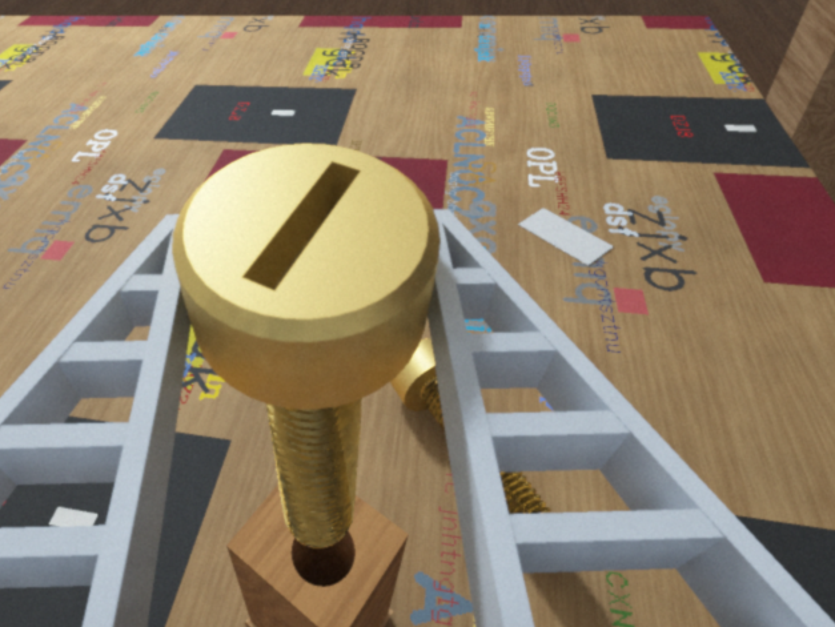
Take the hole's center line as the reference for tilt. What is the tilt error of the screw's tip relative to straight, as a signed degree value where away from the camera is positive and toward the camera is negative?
+3°

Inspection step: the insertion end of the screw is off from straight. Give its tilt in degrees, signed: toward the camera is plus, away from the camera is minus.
-3°

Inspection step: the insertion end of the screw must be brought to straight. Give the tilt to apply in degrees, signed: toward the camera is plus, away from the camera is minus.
3°

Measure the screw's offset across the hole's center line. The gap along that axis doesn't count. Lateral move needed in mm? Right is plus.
0.9 mm
